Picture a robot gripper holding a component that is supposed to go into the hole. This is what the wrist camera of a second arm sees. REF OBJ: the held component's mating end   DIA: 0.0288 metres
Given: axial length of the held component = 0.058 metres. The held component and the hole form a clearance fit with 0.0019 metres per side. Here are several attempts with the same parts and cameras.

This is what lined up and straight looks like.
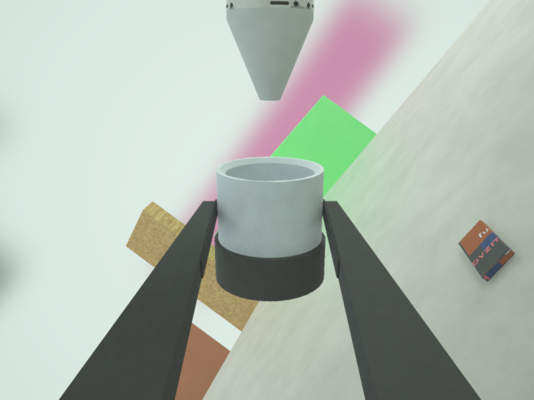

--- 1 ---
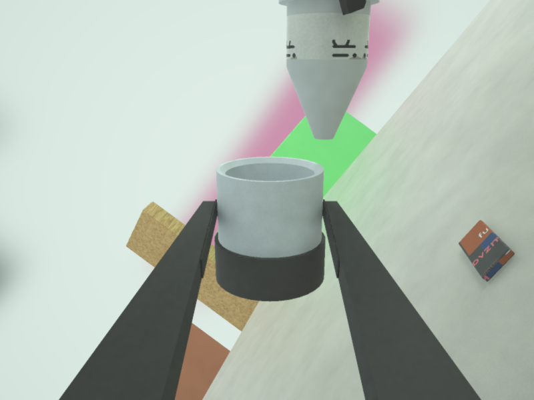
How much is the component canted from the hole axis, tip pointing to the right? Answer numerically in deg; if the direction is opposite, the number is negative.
0.0
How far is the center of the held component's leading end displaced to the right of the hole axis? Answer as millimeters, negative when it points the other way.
20
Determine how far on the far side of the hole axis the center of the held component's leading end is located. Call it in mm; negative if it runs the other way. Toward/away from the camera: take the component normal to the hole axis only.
10
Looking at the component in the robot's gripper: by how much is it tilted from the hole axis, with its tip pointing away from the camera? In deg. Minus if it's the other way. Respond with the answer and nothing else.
0.0
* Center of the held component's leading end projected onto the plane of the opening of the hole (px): [322, 162]

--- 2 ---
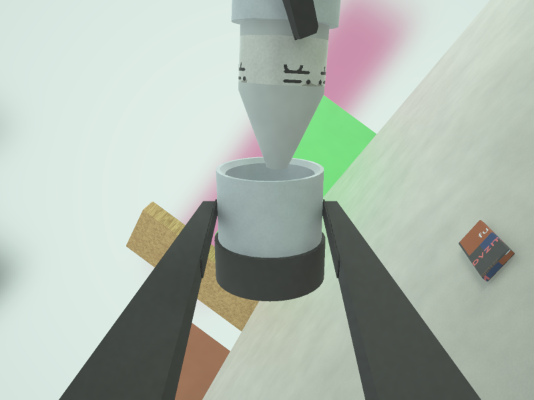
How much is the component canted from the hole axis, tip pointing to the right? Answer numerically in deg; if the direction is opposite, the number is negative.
-2.8
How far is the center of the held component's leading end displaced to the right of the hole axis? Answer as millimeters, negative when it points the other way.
2
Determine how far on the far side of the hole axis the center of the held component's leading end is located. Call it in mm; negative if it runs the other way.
-6
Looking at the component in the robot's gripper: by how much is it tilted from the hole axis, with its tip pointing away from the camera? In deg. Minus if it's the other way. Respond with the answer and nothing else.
-1.6
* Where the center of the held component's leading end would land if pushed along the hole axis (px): [276, 171]

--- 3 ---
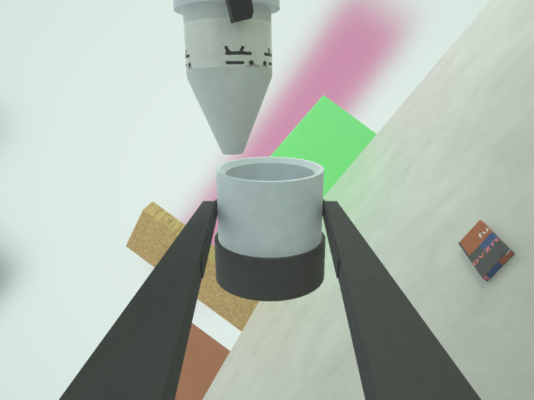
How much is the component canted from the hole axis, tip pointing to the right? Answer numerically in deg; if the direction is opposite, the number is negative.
1.0
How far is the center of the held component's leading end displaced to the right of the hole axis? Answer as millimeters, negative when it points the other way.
-13
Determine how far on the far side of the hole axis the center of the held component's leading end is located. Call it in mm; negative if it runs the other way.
-3
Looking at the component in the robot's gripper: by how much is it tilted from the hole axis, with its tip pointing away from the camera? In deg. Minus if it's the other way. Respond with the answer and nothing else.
-4.3
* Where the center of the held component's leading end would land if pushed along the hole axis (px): [233, 170]

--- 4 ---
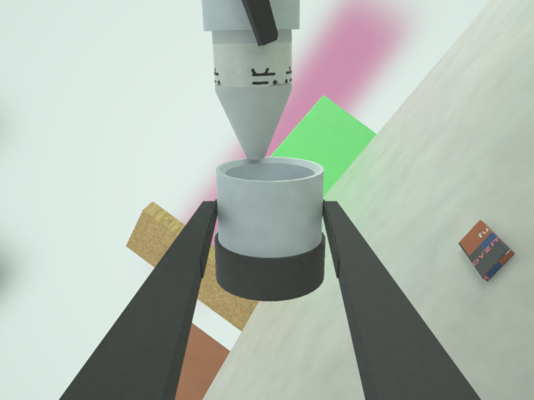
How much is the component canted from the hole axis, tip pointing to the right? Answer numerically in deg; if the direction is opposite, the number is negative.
1.2
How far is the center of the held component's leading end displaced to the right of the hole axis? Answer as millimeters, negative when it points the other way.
-5
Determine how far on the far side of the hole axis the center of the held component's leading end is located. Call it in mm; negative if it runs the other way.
15
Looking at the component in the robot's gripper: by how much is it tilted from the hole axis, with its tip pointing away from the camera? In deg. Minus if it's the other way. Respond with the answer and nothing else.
2.1
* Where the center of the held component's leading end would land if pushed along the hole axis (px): [255, 159]

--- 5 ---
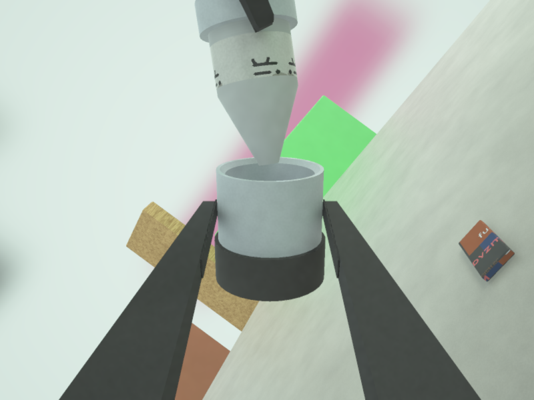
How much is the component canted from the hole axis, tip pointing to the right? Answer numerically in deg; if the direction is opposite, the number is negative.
8.5
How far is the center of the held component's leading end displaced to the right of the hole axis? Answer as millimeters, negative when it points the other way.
0
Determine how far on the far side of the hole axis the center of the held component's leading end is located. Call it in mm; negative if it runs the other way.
-1
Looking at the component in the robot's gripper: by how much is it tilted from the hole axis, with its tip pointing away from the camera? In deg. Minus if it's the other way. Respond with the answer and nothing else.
-11.3
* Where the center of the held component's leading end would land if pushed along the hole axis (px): [268, 168]
